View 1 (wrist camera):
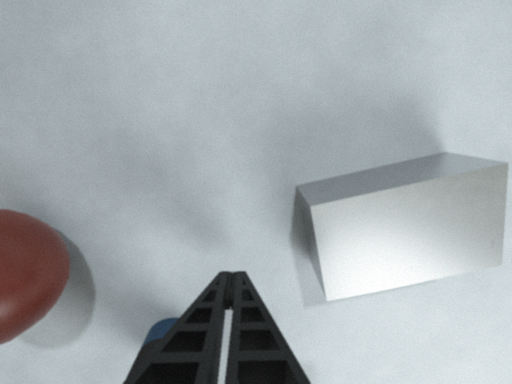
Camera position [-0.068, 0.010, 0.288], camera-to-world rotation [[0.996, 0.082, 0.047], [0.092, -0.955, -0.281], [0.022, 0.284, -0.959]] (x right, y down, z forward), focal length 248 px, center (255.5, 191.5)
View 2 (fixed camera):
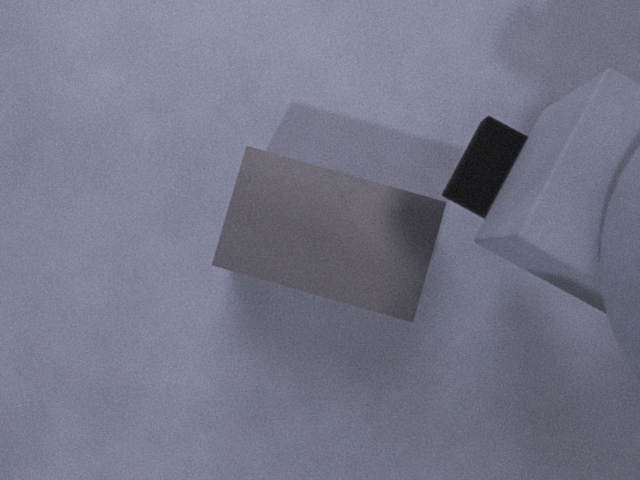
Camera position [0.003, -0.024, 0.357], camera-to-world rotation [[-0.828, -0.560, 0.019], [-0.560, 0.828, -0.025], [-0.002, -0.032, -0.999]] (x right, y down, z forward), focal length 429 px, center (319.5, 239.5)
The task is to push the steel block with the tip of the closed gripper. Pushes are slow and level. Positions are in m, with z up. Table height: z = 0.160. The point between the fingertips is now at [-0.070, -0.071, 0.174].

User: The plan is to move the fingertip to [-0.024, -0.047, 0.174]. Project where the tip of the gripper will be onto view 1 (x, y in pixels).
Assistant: [325, 242]

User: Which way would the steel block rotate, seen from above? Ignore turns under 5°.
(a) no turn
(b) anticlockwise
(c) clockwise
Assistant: a

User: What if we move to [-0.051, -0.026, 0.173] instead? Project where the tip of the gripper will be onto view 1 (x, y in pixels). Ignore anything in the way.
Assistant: [277, 198]

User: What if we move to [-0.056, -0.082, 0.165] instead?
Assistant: [257, 284]
